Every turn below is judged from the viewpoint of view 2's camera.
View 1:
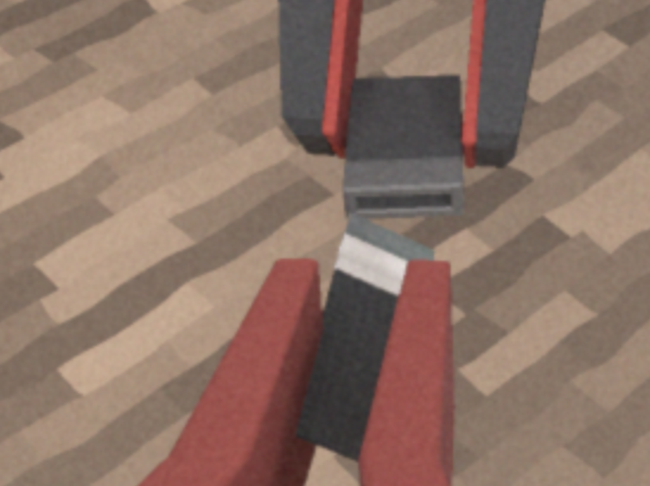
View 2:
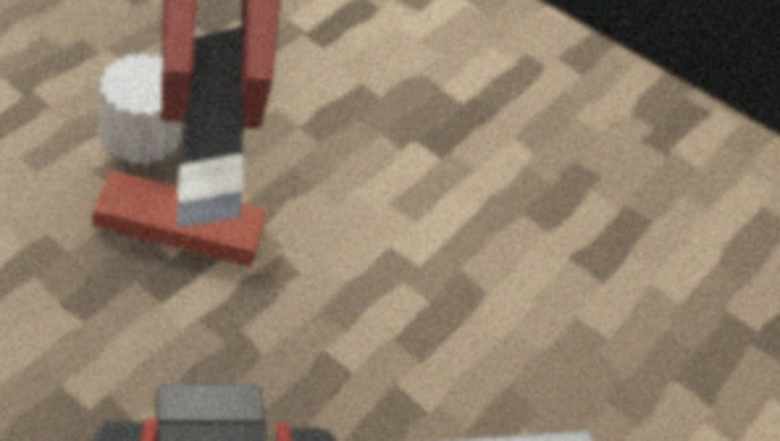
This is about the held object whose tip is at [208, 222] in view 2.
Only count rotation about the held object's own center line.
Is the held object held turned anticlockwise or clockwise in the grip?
Anticlockwise
